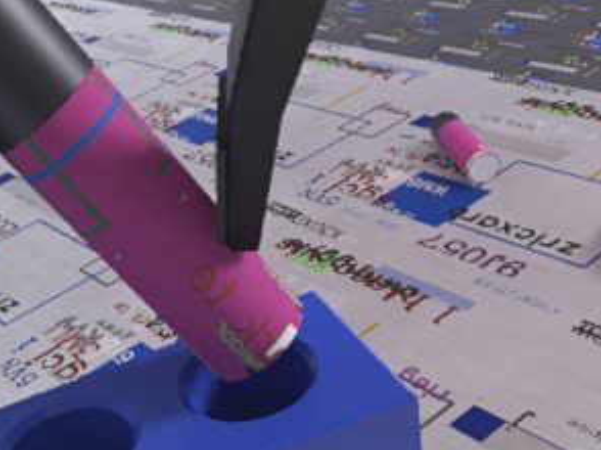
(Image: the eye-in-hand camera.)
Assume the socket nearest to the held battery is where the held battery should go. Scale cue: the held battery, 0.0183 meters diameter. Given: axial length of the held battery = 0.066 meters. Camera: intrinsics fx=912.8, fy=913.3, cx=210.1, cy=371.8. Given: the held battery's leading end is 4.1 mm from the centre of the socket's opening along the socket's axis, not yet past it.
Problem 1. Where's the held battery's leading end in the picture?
[258, 339]

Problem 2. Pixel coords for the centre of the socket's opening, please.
[246, 374]

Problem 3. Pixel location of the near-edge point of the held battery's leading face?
[263, 370]

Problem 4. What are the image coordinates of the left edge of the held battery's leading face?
[215, 370]

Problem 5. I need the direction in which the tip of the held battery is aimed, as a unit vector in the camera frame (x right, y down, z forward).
[0.62, 0.63, 0.46]

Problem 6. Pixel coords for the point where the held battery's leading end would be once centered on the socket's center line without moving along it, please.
[242, 354]

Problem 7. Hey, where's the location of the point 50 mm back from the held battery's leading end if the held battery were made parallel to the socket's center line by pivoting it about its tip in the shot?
[197, 34]

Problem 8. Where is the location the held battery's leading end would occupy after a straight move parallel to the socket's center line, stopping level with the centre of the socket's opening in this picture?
[262, 359]

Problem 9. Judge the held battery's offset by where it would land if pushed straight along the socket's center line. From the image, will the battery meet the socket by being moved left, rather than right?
Yes

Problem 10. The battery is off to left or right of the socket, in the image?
Right

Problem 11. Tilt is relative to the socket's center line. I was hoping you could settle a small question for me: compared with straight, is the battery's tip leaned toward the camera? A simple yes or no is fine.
Yes

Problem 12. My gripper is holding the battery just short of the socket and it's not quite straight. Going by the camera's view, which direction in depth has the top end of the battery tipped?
Away from the camera

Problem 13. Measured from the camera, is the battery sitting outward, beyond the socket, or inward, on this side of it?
Outward

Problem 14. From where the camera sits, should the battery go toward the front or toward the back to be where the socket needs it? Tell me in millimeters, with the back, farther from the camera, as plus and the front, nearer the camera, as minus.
-3.2 mm

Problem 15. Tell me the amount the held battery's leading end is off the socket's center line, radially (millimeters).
4.4 mm
